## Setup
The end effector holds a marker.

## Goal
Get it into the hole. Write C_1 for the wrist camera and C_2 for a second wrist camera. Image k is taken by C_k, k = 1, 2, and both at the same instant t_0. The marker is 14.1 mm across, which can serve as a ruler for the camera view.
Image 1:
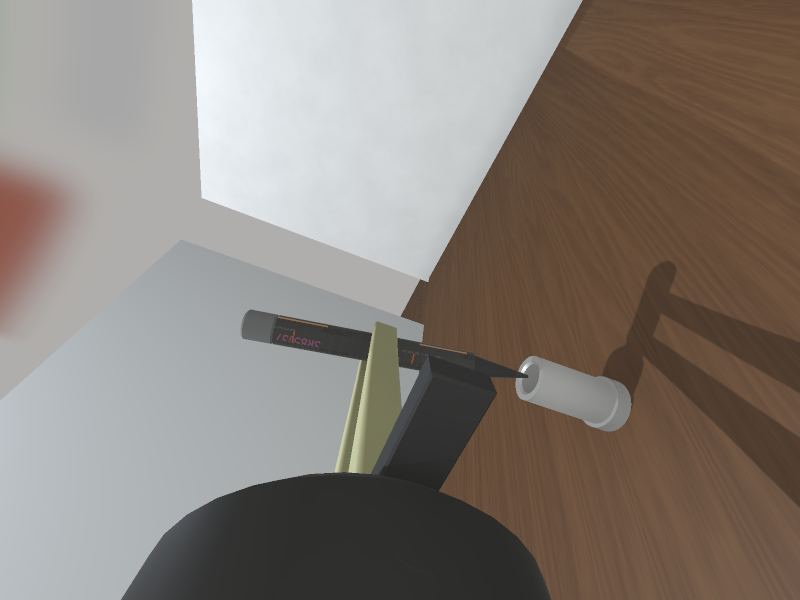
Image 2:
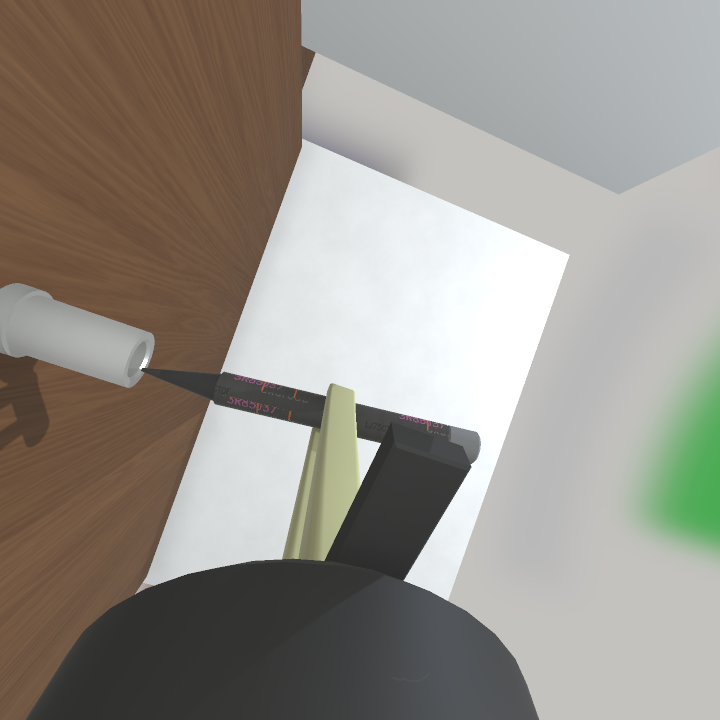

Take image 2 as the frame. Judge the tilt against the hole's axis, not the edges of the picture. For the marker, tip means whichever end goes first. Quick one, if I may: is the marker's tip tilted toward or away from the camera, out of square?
Away
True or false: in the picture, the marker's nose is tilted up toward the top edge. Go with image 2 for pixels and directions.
False
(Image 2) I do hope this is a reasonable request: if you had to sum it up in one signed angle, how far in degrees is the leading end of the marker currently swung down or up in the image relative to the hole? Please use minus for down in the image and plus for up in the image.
-5°
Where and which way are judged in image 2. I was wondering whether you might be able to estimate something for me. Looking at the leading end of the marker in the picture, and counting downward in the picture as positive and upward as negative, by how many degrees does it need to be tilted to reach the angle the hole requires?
-5°
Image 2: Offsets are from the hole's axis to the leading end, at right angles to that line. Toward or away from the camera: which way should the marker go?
Away from the camera
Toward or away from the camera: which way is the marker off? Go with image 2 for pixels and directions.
Toward the camera
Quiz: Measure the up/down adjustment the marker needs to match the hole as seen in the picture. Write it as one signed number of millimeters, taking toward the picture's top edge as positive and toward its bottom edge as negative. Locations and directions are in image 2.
+3.4 mm
